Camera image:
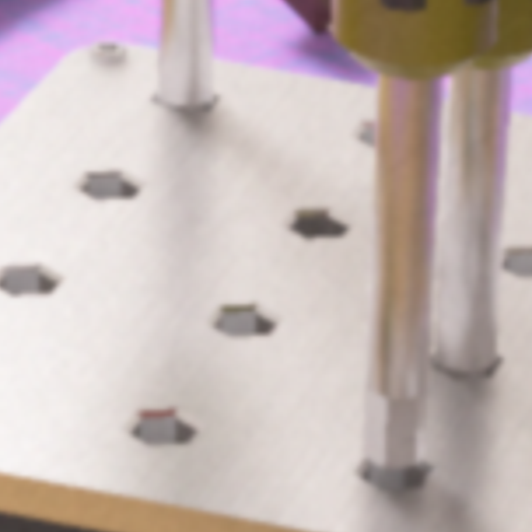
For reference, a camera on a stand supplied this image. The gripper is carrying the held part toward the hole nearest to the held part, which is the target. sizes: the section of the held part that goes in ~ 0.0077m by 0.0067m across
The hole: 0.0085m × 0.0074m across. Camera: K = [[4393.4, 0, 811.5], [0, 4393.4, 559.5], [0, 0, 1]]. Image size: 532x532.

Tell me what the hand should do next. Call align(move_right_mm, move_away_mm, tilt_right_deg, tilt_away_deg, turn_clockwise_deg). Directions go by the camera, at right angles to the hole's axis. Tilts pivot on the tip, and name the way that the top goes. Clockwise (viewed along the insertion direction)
align(0.2, -0.1, 0, 0, 0)

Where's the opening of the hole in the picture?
(394, 470)

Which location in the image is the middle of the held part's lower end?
(393, 456)

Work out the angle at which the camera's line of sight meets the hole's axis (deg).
60

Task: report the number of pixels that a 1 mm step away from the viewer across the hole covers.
4.1

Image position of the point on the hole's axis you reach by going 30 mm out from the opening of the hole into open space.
(404, 246)

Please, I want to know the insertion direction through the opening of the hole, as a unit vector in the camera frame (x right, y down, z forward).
[-0.09, 0.86, 0.50]

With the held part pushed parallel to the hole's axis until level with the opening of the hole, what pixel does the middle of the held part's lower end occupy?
(392, 470)

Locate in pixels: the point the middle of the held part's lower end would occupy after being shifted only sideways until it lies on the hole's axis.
(395, 456)

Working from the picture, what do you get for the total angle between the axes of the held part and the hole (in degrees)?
0
